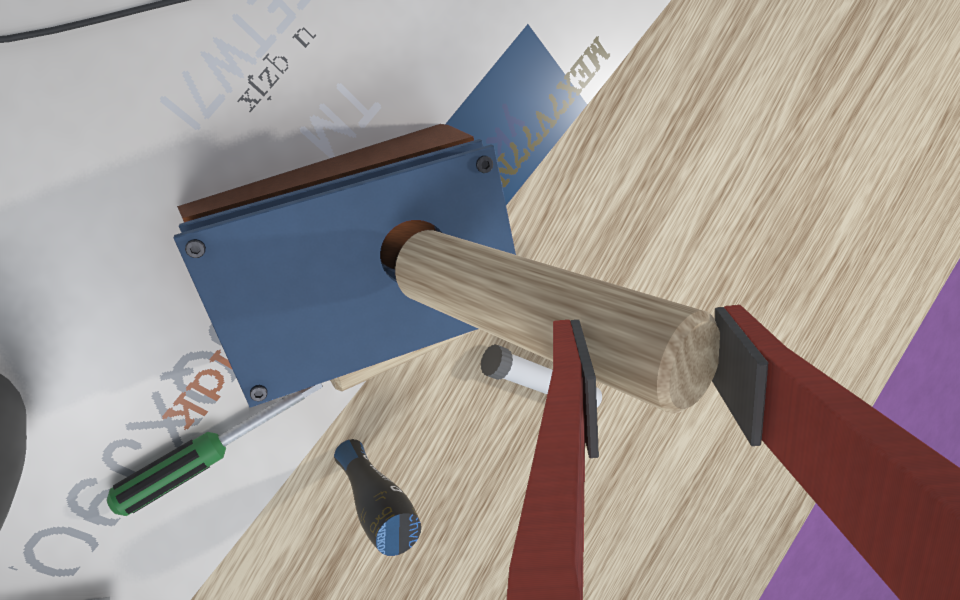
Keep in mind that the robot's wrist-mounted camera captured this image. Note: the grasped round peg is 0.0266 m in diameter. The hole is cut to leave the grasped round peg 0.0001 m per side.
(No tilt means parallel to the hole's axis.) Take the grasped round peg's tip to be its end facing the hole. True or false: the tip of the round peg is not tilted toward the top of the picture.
True
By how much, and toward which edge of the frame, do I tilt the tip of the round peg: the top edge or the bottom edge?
2° toward the top edge
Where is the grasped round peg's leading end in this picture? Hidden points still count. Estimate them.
[422, 264]
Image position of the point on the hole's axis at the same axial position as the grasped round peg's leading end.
[420, 262]
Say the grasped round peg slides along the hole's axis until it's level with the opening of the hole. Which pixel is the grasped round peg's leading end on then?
[416, 255]
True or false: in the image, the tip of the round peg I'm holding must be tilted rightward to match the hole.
True
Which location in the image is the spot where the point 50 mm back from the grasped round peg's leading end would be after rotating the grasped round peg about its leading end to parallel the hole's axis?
[459, 316]
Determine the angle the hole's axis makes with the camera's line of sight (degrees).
21°
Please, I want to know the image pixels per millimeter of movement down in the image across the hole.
2.5
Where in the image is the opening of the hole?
[414, 253]
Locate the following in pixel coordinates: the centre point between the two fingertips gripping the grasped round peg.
[646, 350]
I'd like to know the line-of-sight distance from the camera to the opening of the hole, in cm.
24.6 cm
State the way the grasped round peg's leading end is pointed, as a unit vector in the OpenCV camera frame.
[-0.65, -0.25, 0.71]
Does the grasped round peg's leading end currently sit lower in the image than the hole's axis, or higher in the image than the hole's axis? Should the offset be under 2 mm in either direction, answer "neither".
neither
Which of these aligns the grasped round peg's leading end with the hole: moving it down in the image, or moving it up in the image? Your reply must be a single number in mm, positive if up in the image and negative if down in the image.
0.9
